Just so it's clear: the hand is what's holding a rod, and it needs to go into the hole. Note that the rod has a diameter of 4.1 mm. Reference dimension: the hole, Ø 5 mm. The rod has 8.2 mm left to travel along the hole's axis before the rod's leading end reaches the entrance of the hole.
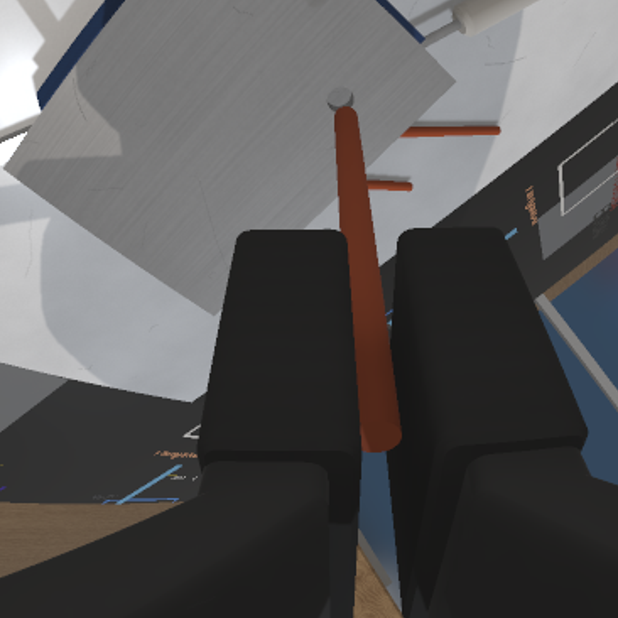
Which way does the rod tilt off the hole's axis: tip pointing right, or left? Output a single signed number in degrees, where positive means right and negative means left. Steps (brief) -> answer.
Tip at (345, 117)
50 mm back along its center line: (363, 295)
If it were straight, that would be at (408, 288)
The difference has a component of 45.3 px left
At about 9.66 px/mm, that's 45.3 / 9.66 = 4.7 mm
Its back end leans asin(4.7 / 50) = 5° that way, so its tip points right
So: 5
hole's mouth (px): (340, 99)
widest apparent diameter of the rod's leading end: 24 px
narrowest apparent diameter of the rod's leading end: 22 px
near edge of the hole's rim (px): (336, 87)
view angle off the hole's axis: 20°
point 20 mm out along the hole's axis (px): (356, 141)
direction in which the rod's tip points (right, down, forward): [-0.03, -0.49, 0.87]
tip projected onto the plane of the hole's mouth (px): (339, 101)
